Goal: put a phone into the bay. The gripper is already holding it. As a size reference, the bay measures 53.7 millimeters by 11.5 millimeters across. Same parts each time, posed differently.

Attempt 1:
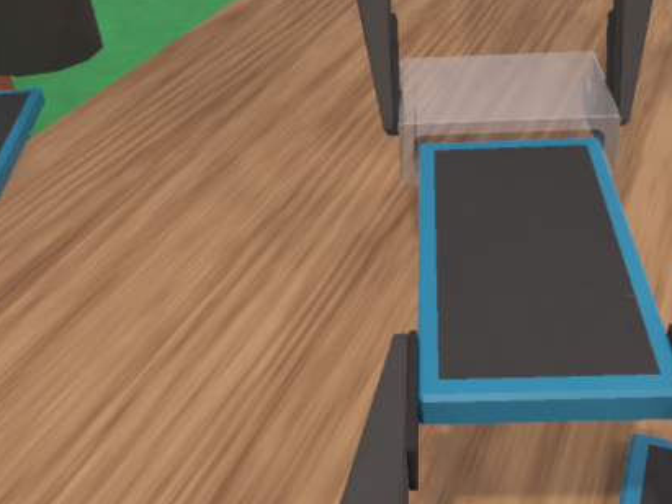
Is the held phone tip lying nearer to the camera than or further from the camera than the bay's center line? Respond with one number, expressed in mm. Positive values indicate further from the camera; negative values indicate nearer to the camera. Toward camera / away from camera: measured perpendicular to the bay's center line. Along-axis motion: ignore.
0.0

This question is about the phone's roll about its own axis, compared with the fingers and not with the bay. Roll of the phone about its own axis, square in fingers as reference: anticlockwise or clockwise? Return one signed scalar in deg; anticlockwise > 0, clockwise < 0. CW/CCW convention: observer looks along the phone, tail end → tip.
0
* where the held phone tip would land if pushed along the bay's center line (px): (507,152)

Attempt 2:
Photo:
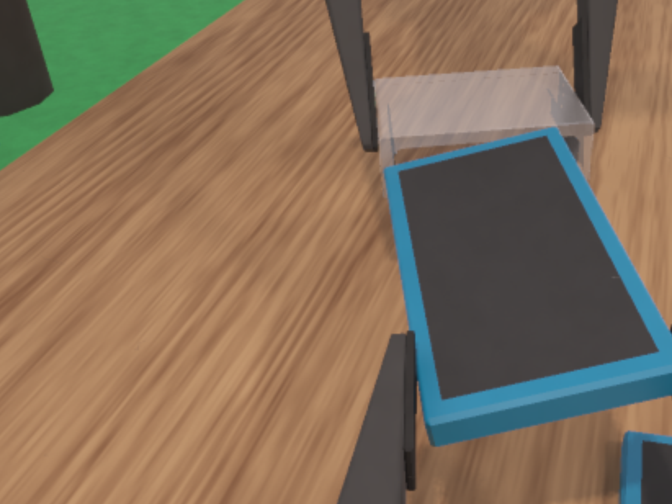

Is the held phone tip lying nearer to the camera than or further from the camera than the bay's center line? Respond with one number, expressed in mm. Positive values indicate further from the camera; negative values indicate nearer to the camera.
-4.0

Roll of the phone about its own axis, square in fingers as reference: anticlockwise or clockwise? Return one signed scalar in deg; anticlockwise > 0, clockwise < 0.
9
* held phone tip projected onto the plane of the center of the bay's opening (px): (469,154)

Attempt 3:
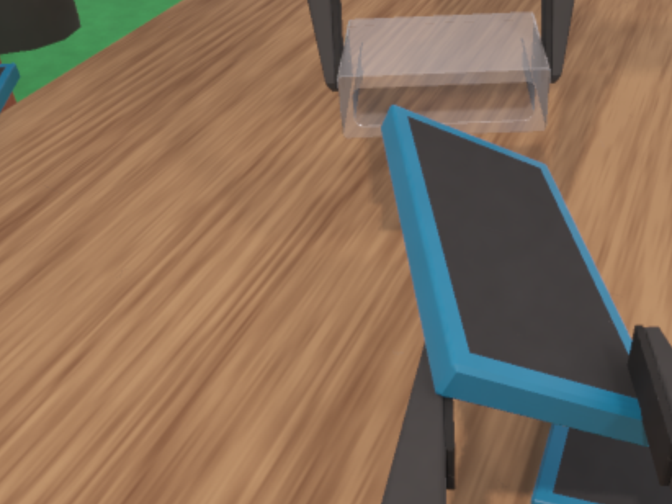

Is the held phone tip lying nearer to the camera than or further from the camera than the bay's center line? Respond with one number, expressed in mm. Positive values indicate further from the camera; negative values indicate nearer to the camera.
4.5

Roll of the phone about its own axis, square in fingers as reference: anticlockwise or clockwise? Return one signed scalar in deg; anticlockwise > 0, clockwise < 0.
-28
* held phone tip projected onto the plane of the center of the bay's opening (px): (463,117)

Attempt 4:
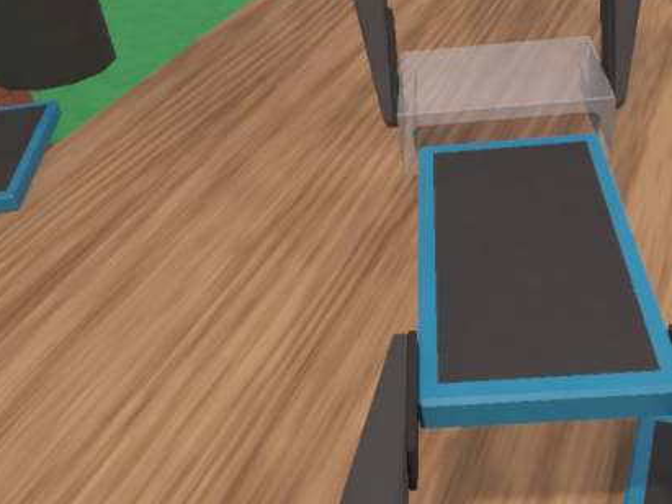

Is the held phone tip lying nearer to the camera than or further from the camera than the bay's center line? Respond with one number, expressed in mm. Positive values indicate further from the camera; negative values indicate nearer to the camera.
0.8

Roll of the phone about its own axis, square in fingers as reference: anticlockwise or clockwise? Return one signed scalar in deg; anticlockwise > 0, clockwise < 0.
3
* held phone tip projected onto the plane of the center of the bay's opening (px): (506,140)

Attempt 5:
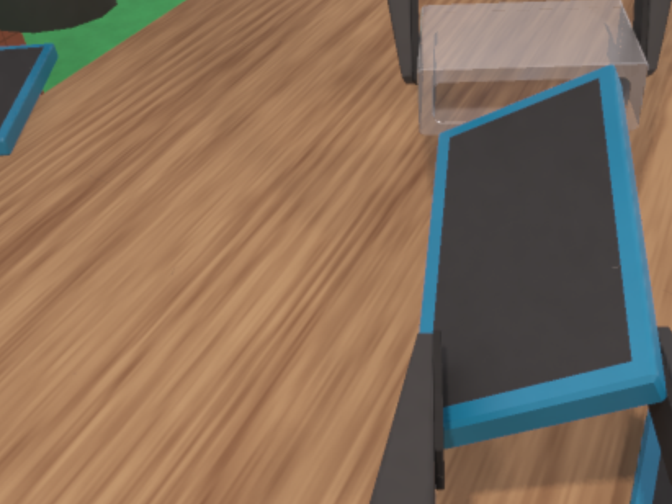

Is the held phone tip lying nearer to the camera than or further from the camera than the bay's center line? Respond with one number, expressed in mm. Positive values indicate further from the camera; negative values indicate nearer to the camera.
0.3

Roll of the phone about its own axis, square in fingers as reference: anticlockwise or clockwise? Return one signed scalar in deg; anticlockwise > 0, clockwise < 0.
25
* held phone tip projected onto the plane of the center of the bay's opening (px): (525,102)

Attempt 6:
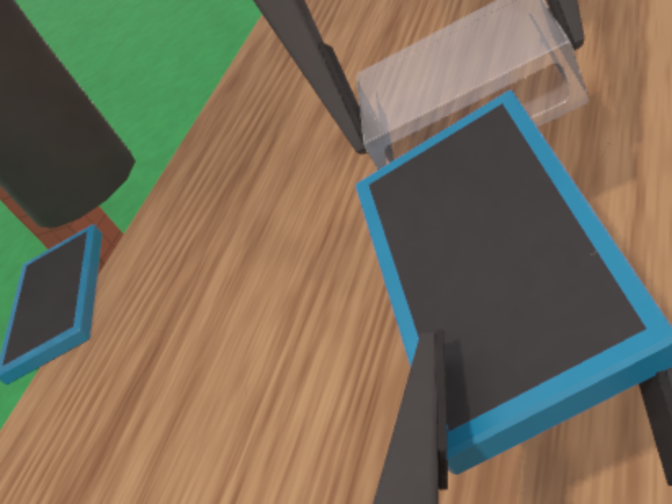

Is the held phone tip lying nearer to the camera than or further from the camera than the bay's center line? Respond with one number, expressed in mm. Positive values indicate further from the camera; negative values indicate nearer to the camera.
1.7

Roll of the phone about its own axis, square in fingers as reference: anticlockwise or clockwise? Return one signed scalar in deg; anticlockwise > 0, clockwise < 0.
26
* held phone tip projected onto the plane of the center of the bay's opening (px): (435,142)
